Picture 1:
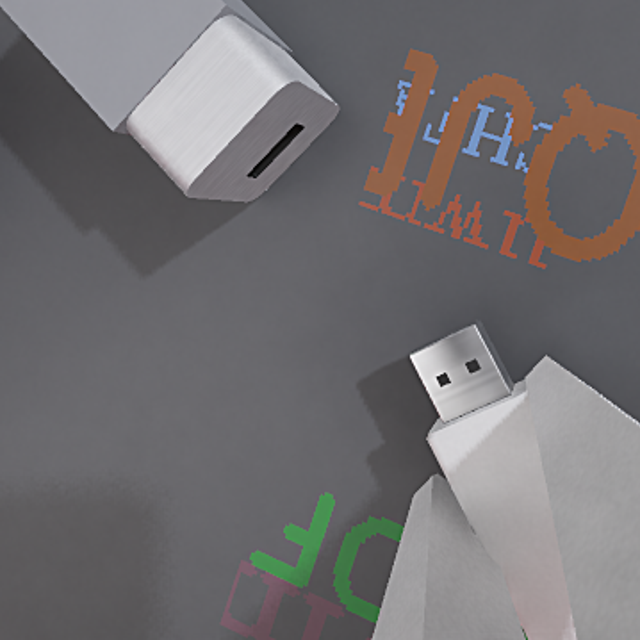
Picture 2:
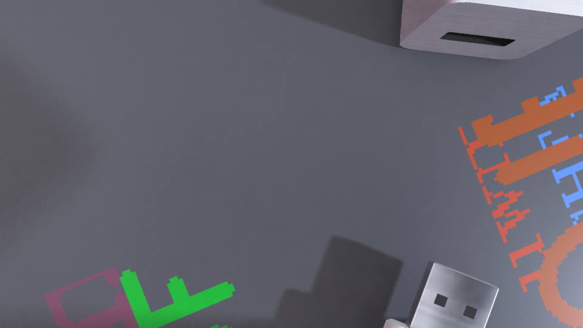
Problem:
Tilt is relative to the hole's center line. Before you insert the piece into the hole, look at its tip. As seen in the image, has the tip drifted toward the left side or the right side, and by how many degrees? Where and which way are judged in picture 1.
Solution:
The right side, 16 degrees
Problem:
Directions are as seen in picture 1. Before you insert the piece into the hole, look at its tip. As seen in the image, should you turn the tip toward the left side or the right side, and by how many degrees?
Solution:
The left side, 16 degrees
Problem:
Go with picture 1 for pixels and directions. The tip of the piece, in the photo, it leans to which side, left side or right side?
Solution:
right
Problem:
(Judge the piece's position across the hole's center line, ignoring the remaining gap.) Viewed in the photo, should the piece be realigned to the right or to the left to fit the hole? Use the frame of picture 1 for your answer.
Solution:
Right
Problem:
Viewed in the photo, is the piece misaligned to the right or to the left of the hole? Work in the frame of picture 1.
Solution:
Left
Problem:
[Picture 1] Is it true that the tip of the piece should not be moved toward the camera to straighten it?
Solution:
Yes
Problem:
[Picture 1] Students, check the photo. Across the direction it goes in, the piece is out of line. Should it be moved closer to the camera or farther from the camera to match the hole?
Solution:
Farther
